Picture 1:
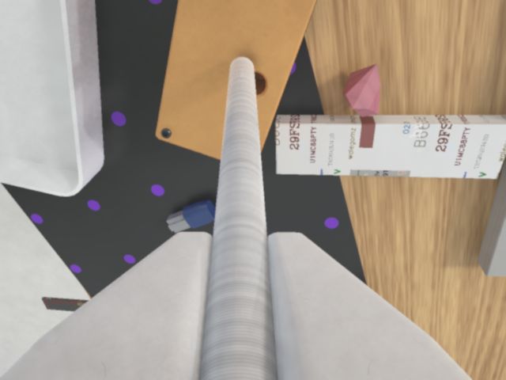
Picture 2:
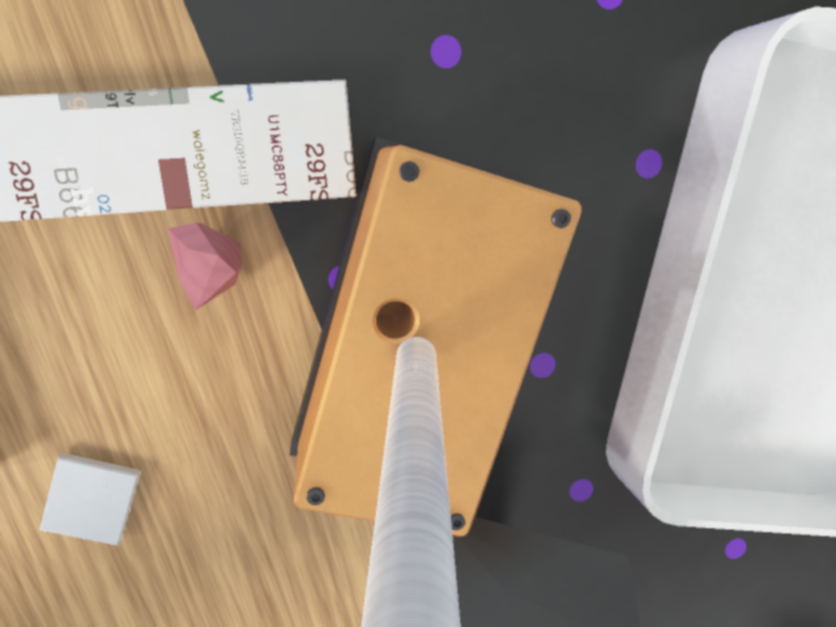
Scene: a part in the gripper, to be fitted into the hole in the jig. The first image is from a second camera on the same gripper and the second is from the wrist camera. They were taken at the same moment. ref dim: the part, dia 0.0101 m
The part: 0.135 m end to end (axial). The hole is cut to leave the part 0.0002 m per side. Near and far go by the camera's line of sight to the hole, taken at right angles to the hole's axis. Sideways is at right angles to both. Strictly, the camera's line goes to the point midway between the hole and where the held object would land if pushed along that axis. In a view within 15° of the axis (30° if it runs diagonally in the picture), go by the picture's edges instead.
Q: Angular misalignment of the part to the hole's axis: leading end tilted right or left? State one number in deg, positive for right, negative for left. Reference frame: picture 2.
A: 7
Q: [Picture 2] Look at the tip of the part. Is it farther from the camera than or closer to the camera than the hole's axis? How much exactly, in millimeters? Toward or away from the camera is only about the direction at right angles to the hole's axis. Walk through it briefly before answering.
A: Picture 2: leading end at [416, 355], hole at [396, 321]
Picture 1: leading end at [241, 69], hole at [254, 84]
Let g be the gap along the axis, d the offset away from picture 2's camera, and s the offset to the right in picture 2
s ≈ 1.0 mm
In picture 2 it looks 10.3 mm out along the axis: 0.29 g + 0.96 d - 0.01 s = 10.3
In picture 1 it looks -3.6 mm out along the axis: 0.32 g - 0.66 d + 0.68 s = -3.6
Solving: g = 5.4 mm, d = 9.1 mm
Final answer: 9.1 mm farther
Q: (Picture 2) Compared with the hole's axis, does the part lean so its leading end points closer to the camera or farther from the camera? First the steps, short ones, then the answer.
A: Leading end at [416, 355]
50 mm back along its center line: [414, 436]
If it were straight, that would be at [458, 443]
The difference has a component of 23.0 px closer to the camera
At about 5.01 px/mm, that's 23.0 / 5.01 = 4.6 mm
Its rear end leans asin(4.6 / 50) = 5° that way, so its leading end points farther from the camera
Final answer: farther
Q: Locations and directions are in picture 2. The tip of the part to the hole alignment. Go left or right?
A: left
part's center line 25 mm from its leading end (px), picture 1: [241, 90]
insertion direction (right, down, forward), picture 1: [0.13, -0.54, 0.83]
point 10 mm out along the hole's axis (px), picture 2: [400, 331]
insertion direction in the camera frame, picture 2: [-0.15, -0.25, 0.96]
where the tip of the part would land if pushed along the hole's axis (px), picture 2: [413, 349]
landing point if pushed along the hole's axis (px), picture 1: [243, 65]
